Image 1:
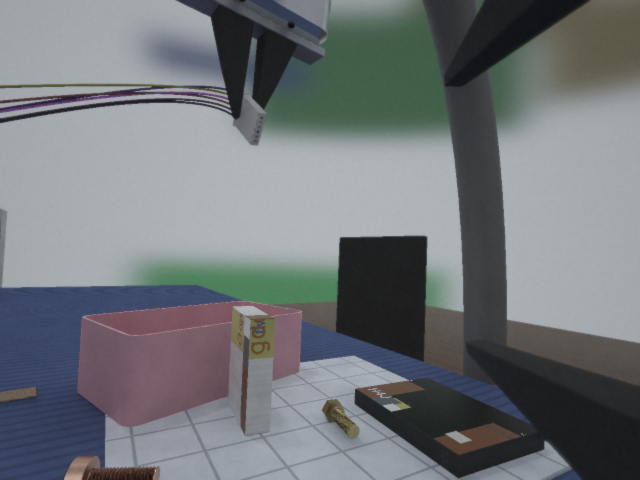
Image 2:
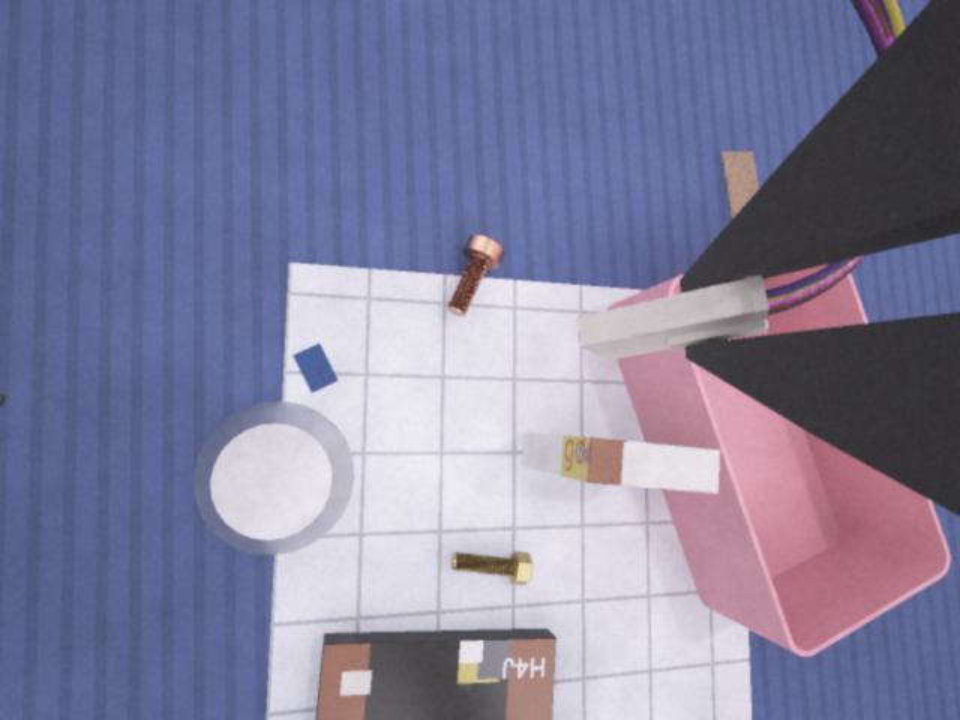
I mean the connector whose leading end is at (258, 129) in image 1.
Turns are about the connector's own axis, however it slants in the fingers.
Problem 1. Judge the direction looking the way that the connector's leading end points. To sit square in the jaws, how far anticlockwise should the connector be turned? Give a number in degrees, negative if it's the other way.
7
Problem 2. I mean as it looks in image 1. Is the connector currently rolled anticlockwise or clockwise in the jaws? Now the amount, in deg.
anticlockwise, 7°
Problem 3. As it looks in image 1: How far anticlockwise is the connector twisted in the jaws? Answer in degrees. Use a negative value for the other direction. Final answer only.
7
